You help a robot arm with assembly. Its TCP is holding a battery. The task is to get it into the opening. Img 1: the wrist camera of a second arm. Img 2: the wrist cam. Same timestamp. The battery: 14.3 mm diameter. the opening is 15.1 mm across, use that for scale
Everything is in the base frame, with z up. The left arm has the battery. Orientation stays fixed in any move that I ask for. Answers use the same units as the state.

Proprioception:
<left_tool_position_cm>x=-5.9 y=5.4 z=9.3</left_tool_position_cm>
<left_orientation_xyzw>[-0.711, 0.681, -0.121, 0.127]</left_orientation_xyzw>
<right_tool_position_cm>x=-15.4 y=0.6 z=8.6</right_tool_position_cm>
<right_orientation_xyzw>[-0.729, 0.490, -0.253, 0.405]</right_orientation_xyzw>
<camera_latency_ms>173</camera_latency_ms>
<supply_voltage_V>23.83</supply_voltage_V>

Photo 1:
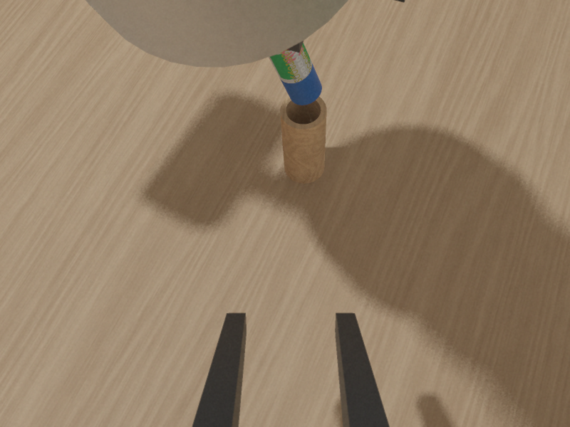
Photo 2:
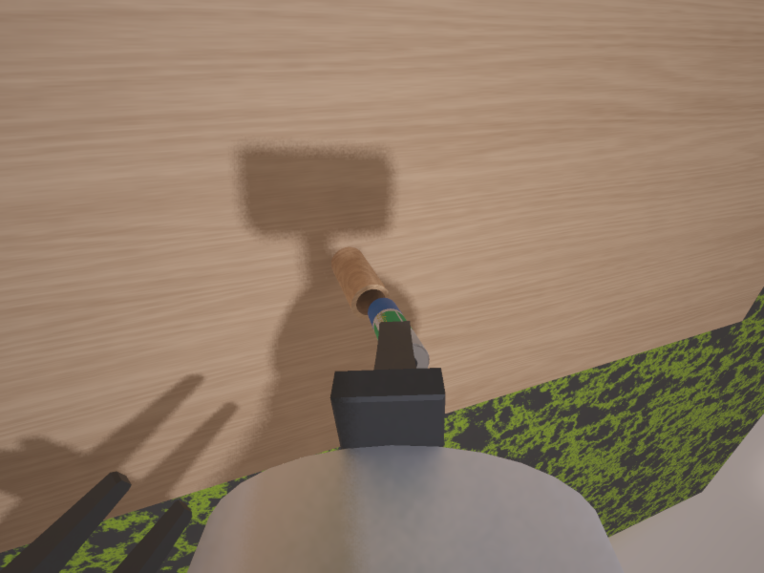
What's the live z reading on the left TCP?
9.3 cm

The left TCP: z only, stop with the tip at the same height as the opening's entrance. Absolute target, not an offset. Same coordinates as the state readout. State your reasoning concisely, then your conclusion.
Now at x=-5.9 y=5.4 z=9.3
Move by x=0.0 y=0.0 z=-0.9
x: -5.9 + 0.0 = -5.9
y: 5.4 + 0.0 = 5.4
z: 9.3 - 0.9 = 8.4
=> x=-5.9 y=5.4 z=8.4
